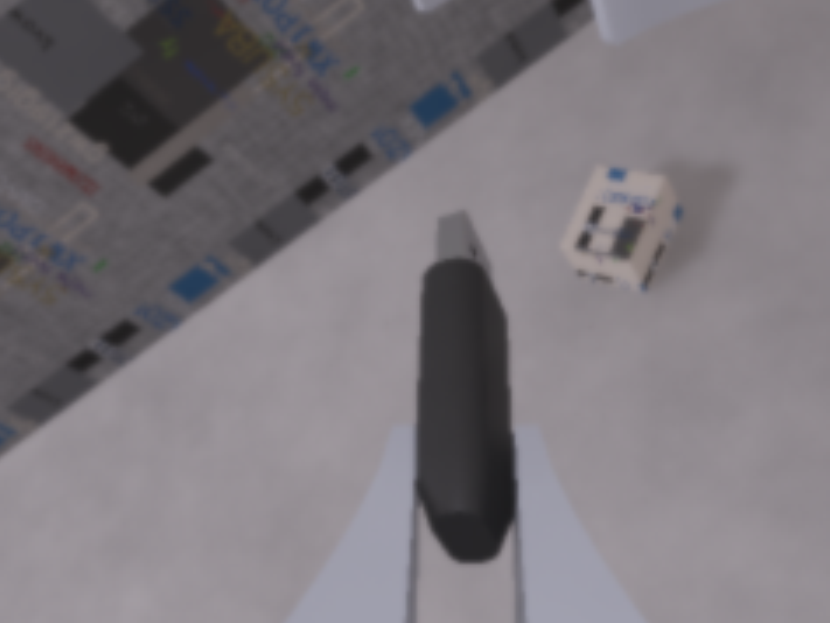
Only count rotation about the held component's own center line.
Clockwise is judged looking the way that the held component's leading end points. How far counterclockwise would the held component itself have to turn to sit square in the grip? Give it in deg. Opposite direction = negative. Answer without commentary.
-20.4
